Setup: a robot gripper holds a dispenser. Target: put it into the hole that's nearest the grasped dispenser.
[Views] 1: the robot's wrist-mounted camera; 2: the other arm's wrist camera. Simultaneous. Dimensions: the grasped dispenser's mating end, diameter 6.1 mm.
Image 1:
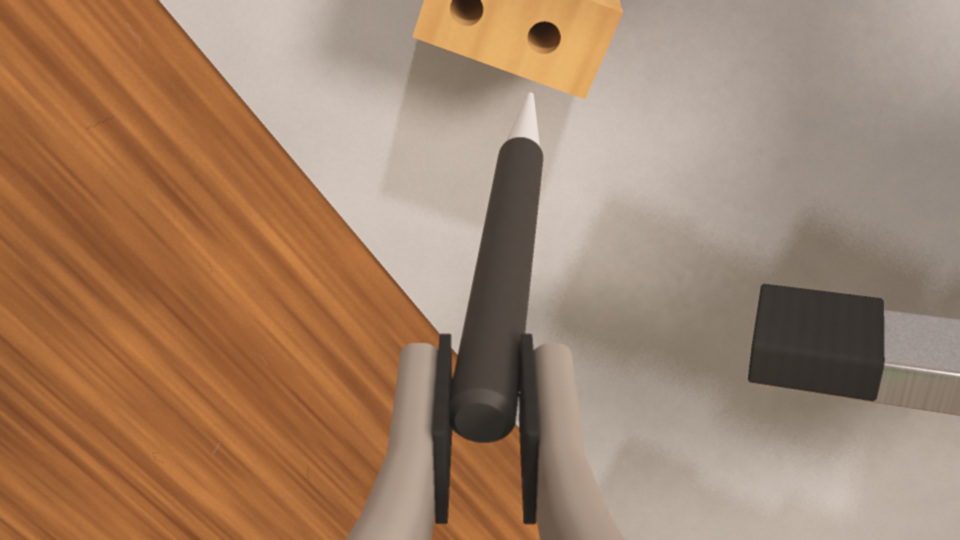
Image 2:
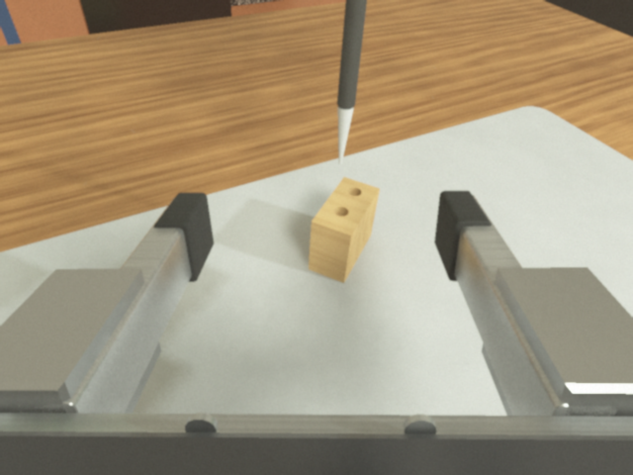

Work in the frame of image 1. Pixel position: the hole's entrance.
(544, 37)

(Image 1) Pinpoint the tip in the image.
(530, 95)

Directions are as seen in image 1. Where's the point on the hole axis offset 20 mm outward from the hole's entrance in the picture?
(544, 71)

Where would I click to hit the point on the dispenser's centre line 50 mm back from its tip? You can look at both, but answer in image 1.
(509, 232)

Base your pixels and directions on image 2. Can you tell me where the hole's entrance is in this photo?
(341, 211)

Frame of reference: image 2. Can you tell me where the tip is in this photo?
(340, 163)

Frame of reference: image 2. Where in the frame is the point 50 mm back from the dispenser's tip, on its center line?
(352, 39)

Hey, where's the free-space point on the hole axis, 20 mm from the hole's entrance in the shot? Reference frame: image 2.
(345, 175)

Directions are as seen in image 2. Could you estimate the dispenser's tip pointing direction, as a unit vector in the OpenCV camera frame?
[-0.06, 0.75, 0.66]

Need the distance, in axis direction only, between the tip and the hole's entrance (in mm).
24.2 mm

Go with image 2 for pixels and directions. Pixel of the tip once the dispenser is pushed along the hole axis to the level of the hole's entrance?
(335, 207)

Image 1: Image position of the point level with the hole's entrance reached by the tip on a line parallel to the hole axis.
(531, 52)

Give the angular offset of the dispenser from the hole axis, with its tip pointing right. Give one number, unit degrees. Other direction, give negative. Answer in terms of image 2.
1

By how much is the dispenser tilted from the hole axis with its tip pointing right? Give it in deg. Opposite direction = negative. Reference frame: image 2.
1

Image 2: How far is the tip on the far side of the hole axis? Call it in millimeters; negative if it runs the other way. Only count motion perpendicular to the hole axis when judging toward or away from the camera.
2.4

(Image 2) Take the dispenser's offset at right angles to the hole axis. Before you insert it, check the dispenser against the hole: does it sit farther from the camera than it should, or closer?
Farther

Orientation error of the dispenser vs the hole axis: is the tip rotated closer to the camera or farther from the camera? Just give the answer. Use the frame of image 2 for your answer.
closer
